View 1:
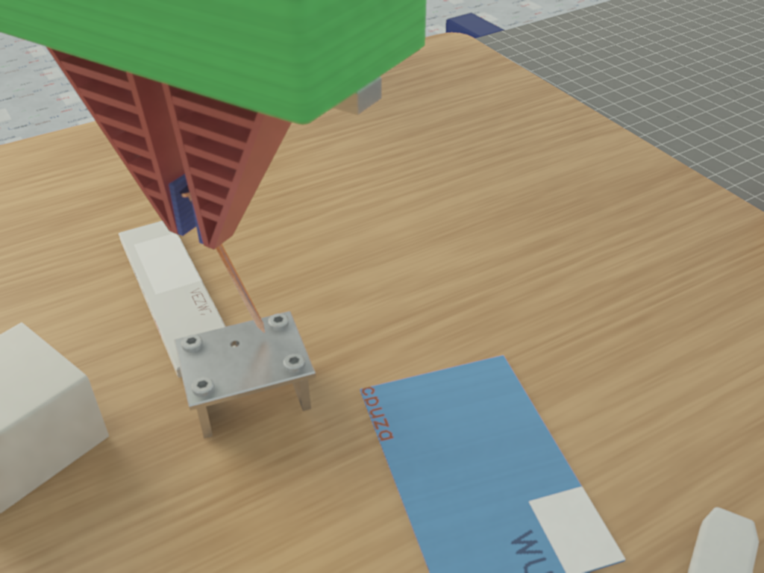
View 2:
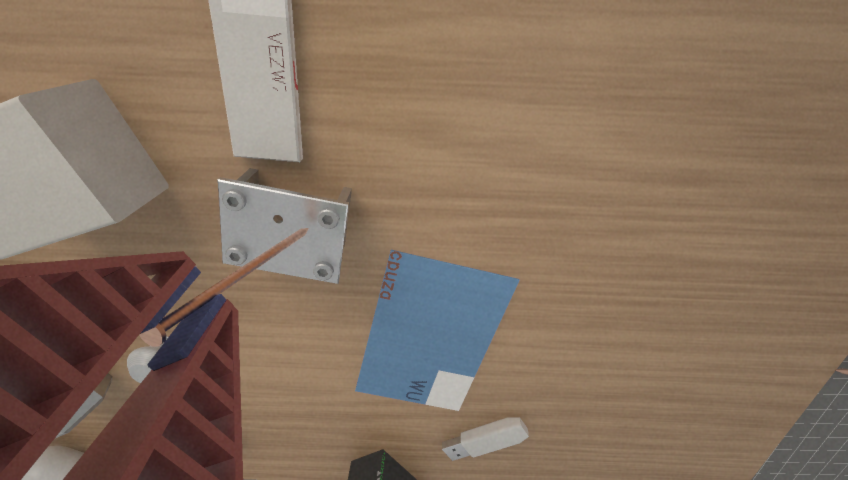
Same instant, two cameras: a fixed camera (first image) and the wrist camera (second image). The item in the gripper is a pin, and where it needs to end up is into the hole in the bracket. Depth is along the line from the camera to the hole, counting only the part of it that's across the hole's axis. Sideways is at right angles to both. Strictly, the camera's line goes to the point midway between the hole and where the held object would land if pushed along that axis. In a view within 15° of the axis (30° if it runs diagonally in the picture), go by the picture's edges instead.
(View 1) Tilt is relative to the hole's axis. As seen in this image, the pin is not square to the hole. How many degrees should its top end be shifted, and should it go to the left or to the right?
15 degrees, to the right
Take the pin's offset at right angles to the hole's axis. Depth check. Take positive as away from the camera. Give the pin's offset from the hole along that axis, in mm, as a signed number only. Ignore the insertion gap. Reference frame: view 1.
+0.9
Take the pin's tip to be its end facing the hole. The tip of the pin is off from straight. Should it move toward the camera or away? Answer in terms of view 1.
away
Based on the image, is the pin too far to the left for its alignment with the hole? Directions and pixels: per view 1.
No
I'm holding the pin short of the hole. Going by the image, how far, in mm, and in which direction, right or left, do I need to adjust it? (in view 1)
10.3 mm, left
